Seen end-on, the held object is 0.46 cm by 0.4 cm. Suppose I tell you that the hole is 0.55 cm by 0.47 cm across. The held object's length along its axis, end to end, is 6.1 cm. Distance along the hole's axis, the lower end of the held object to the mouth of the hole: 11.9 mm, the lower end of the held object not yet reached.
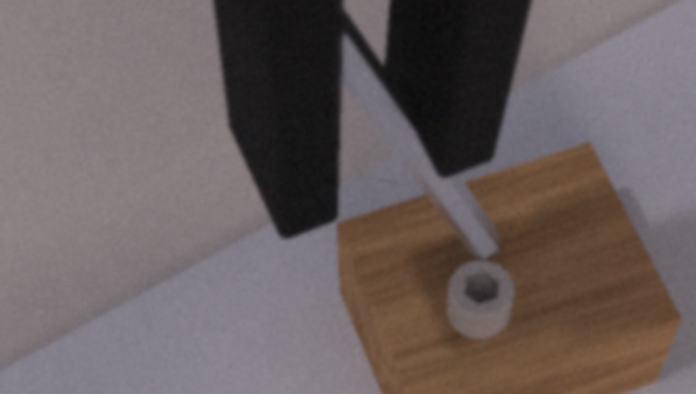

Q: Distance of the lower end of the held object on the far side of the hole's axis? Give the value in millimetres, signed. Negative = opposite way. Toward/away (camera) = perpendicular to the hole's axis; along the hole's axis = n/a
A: 0
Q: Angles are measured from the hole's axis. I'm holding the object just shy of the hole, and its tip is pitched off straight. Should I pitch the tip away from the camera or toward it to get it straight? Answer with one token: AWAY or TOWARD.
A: TOWARD
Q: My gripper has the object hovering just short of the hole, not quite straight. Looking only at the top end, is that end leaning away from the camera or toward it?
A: Toward the camera.
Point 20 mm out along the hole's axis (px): [491, 210]
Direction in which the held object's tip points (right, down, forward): [0.36, 0.28, 0.89]
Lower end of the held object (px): [485, 243]
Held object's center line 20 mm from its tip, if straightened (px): [496, 157]
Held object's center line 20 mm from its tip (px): [437, 178]
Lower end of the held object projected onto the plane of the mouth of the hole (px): [479, 287]
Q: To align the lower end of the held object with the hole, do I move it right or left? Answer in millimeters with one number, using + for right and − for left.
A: 0
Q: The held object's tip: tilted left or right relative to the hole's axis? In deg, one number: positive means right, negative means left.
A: 20
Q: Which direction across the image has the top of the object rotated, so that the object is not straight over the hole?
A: Left
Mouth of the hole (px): [481, 287]
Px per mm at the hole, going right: 7.1
